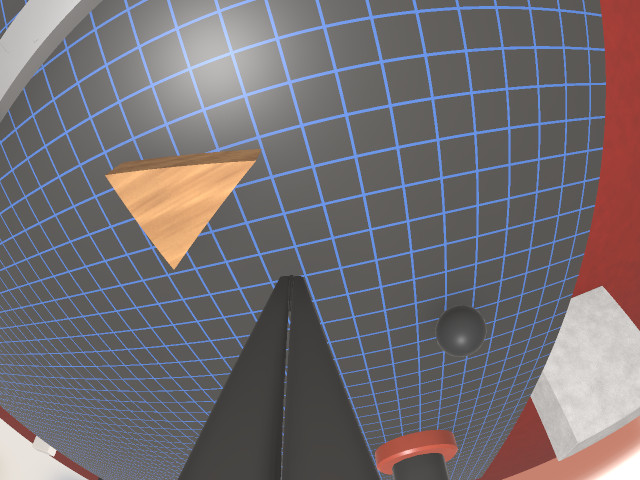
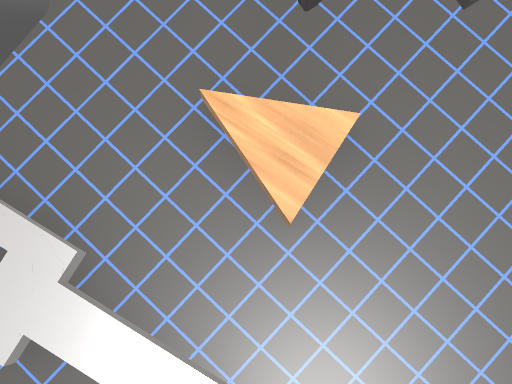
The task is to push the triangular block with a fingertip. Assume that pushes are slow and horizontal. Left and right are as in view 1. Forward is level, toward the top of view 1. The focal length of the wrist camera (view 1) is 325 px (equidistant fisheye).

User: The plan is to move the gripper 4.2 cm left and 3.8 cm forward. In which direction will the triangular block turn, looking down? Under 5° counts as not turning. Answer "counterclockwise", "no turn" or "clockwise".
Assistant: no turn

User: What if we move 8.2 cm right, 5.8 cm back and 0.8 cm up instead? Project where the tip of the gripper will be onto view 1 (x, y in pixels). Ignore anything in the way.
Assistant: [437, 359]

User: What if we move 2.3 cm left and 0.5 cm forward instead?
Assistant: [241, 271]

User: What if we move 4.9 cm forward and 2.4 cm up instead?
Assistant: [281, 208]
